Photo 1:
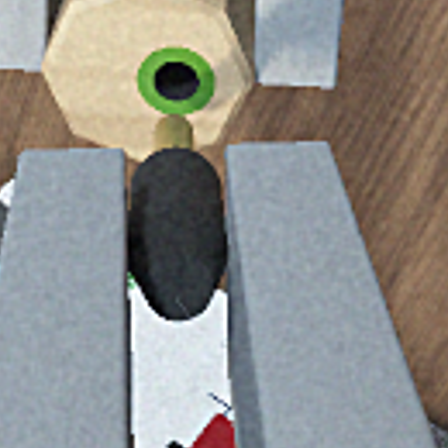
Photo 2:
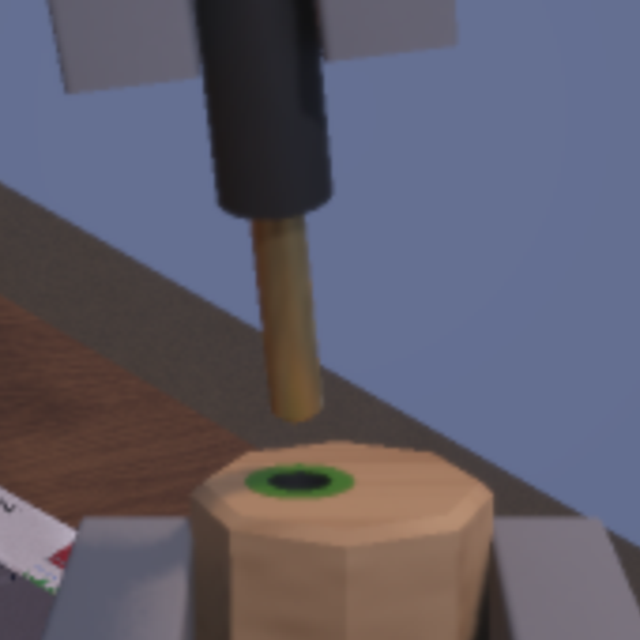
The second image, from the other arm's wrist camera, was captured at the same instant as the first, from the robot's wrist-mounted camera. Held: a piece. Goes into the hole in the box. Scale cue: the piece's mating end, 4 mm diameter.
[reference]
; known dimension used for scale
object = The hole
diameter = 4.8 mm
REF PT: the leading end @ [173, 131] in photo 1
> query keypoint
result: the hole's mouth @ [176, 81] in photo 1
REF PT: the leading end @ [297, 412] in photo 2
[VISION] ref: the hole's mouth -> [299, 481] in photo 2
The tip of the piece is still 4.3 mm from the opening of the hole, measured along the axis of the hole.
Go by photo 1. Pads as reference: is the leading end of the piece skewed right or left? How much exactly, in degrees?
Right, 1°

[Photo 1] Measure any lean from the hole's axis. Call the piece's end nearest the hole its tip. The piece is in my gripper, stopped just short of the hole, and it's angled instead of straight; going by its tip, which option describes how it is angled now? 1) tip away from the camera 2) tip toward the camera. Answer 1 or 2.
1

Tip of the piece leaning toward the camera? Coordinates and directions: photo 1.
No

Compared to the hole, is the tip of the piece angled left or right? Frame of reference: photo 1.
Left.

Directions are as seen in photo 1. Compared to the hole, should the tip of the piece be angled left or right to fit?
Right.

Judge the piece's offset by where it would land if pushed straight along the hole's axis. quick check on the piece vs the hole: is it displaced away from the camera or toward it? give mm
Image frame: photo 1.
away from the camera, 3.2 mm
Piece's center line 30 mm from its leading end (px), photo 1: [177, 241]
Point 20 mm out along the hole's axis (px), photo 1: [157, 197]
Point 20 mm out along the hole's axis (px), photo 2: [299, 211]
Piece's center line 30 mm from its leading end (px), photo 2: [258, 36]
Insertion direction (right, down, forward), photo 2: [0.00, 0.99, 0.11]
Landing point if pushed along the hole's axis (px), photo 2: [297, 468]
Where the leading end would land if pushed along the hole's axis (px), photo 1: [177, 108]

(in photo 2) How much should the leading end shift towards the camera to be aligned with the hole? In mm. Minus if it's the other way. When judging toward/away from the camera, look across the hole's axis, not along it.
3.2

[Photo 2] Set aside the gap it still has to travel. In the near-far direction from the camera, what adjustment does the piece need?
Move it nearer the camera.

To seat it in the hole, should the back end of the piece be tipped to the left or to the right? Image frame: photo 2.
right
